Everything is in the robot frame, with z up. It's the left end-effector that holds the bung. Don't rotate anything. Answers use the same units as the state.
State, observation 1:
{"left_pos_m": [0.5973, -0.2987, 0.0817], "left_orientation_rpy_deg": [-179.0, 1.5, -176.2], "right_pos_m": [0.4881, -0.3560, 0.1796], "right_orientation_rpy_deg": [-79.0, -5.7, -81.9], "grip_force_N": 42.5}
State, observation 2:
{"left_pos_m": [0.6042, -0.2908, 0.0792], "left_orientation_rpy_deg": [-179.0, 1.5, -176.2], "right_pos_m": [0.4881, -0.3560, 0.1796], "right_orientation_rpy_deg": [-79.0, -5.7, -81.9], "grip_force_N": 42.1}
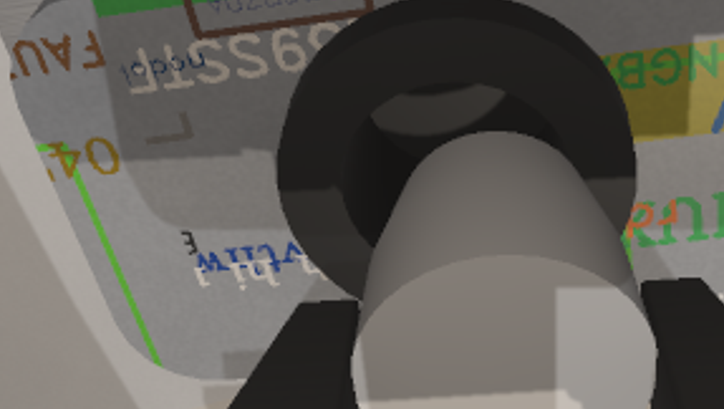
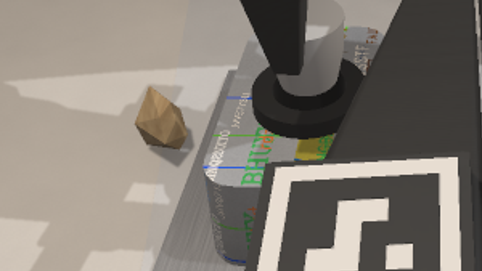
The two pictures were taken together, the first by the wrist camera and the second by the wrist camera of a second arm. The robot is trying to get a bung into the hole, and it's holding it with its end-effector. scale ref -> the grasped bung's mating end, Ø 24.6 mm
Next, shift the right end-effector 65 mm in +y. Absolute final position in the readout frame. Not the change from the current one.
[0.4881, -0.2910, 0.1796]
